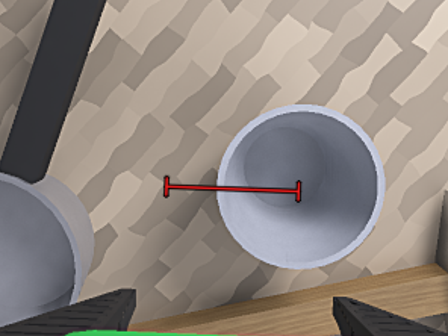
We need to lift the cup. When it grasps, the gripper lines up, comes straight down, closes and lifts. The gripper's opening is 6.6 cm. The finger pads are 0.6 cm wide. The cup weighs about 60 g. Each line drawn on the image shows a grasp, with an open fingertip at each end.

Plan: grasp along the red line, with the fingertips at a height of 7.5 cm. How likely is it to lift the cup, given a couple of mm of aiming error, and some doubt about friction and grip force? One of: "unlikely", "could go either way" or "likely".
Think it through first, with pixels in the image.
Open fingertips: (166, 186) and (298, 191)
Way in: clear.
Between the pads: nothing. They close 0.3 cm short of it.
Answer: unlikely
